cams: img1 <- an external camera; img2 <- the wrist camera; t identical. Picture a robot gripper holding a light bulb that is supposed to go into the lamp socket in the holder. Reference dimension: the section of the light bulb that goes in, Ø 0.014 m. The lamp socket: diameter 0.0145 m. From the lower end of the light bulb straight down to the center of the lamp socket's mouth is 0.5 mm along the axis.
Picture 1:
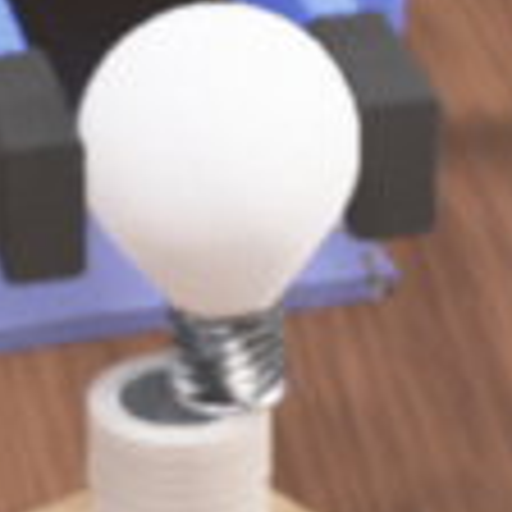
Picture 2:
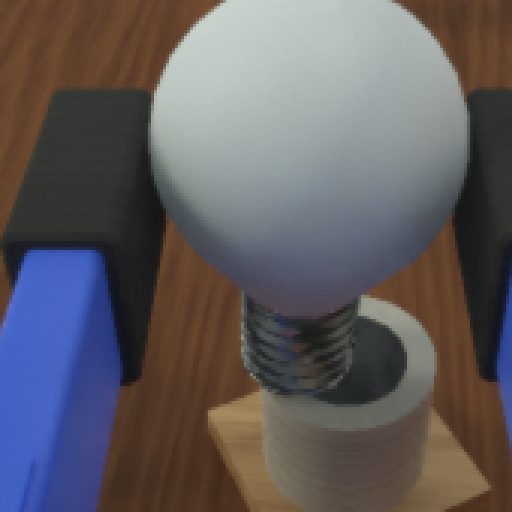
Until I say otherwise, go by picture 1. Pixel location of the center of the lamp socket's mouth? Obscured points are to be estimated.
[178, 397]
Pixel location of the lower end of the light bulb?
[228, 387]
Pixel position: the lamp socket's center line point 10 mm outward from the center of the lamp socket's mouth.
[178, 323]
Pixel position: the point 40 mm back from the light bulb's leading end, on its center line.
[213, 87]
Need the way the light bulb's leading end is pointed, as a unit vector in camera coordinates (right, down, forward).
[0.09, 0.84, 0.54]
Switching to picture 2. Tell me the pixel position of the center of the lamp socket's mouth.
[347, 358]
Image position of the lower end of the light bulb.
[297, 355]
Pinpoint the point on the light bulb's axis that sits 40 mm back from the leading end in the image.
[313, 77]
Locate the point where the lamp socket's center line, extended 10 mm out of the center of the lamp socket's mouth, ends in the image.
[349, 301]
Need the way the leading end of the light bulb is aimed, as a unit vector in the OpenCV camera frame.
[-0.06, 0.76, 0.65]
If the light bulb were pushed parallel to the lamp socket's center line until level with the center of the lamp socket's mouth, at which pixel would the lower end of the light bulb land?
[297, 358]
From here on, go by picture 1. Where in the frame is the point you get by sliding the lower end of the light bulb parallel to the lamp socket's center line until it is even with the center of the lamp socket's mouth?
[228, 391]
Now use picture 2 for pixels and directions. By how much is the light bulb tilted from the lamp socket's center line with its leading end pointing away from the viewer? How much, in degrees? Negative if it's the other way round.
-1
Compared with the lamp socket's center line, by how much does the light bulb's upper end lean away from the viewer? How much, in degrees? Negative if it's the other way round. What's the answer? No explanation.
1
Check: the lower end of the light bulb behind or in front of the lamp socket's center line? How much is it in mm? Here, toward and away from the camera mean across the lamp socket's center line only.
0 mm
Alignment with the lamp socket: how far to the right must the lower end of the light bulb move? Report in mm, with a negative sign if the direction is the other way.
6
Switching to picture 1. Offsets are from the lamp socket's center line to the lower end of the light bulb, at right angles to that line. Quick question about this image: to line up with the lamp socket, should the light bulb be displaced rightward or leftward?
It should be displaced leftward.
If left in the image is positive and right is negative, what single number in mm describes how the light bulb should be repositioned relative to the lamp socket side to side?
+6 mm
